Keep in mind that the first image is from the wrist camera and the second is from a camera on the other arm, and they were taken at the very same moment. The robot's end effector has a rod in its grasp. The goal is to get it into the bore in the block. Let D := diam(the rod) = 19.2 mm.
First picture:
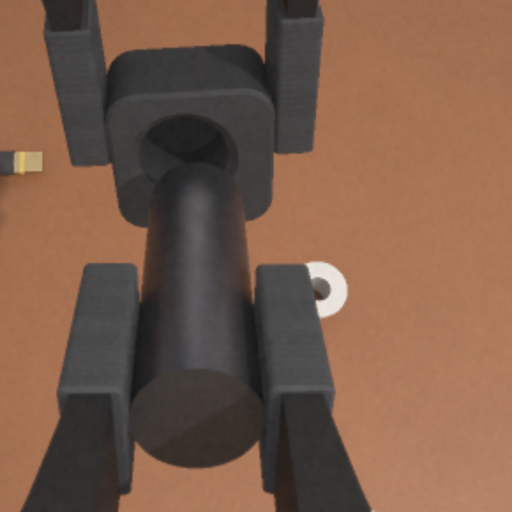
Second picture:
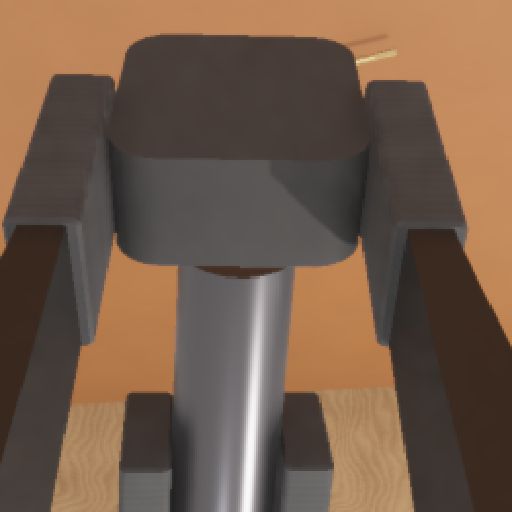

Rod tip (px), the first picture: (196,205)
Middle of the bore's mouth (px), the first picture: (184,161)
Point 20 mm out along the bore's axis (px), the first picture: (188,222)
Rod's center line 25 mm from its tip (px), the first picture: (196,270)
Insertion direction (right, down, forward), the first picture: [-0.08, -0.74, 0.66]
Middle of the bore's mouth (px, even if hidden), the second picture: (225,199)
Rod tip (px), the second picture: (238,247)
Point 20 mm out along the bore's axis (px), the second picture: (225,296)
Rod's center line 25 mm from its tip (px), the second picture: (229,375)
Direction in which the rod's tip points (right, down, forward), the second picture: [0.08, -0.93, -0.37]
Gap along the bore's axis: 0.0117 m
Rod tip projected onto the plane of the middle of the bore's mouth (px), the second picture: (238,189)
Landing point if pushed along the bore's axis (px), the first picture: (193,171)
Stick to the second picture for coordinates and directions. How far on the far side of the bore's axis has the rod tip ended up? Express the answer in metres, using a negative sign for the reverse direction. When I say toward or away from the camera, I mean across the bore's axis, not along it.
0.0027
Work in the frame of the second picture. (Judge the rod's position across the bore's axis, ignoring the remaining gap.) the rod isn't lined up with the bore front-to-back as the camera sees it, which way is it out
back, away from the camera
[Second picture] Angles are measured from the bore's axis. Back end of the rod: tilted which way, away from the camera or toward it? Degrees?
Toward the camera, 11°
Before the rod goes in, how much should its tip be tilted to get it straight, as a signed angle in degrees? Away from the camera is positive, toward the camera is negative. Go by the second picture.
-11°
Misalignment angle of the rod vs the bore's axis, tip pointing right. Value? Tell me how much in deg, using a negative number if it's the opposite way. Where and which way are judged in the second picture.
3
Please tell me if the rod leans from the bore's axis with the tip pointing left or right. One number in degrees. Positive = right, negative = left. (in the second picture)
3
